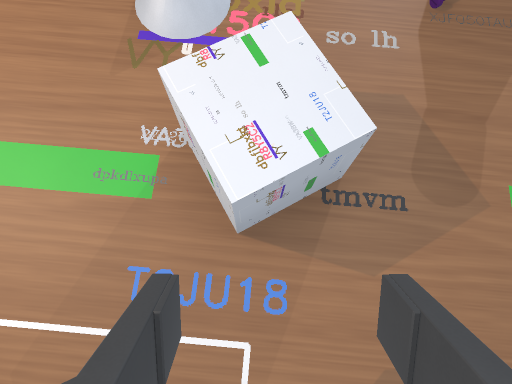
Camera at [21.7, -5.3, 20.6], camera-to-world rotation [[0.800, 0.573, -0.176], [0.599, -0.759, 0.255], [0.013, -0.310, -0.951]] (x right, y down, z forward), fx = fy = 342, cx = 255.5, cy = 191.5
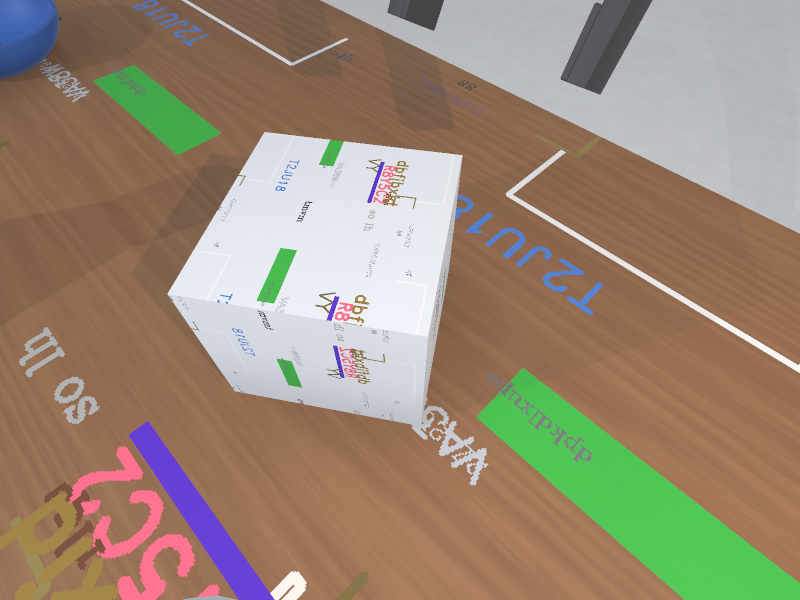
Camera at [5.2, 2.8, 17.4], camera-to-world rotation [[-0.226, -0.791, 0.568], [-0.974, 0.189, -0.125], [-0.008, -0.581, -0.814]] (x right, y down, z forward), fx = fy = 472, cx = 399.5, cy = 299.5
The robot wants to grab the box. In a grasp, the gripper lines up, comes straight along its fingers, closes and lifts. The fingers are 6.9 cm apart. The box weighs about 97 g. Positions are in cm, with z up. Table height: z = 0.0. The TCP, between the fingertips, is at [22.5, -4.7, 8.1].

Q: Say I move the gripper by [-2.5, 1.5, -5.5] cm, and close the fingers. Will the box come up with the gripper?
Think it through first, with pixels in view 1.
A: Open fingertips: [184, 250] and [315, 250]
Their height above the table: 2.6 cm
Way in: clear.
Between the pads: nothing. They close 0.5 cm to the side of it.
Answer: No.

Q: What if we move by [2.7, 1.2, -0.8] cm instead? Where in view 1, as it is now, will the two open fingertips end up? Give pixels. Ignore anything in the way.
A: [263, 324] and [451, 324]

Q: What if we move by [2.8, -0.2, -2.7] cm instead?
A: [242, 352] and [411, 351]
